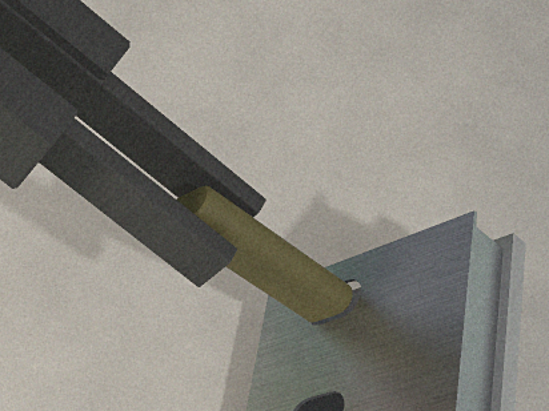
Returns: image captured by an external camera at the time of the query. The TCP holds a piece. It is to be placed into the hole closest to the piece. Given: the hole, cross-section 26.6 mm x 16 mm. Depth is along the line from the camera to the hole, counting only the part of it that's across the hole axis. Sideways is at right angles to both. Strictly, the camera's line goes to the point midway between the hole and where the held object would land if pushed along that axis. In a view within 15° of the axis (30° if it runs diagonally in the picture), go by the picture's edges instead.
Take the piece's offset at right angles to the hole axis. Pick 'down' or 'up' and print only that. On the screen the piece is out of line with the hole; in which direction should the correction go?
up
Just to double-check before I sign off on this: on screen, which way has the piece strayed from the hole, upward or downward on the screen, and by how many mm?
Downward, 1.3 mm
